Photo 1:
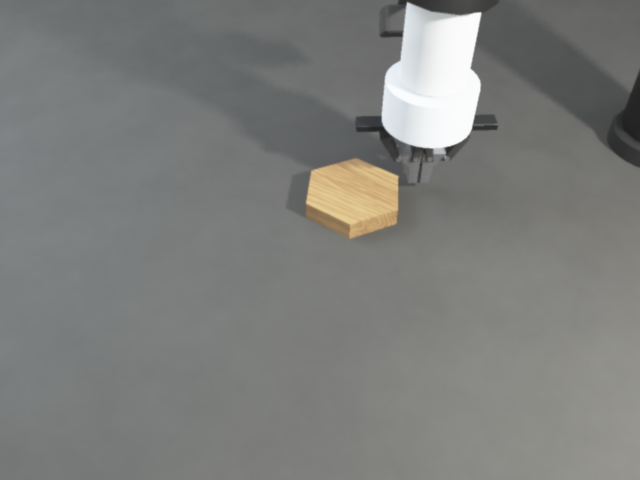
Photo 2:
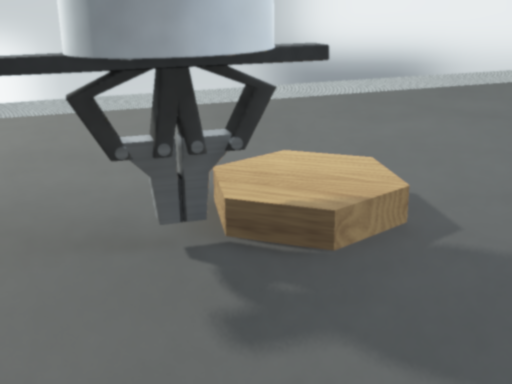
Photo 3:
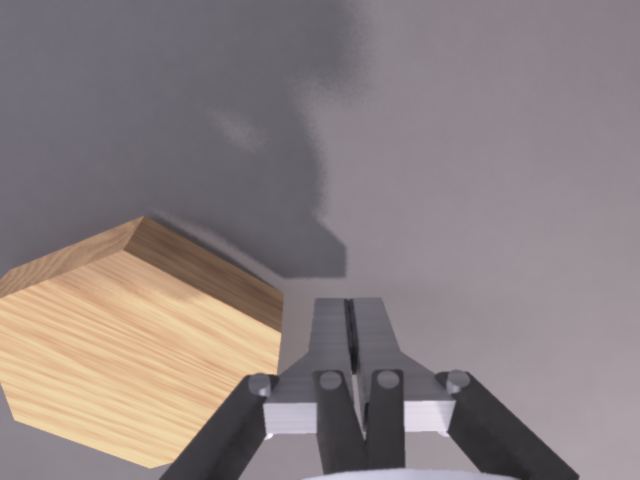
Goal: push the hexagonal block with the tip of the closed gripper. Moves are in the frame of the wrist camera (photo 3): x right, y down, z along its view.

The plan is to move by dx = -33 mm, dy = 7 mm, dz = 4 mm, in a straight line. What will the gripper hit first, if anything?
The hexagonal block

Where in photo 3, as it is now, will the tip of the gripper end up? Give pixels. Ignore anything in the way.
(229, 334)

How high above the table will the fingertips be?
11 mm
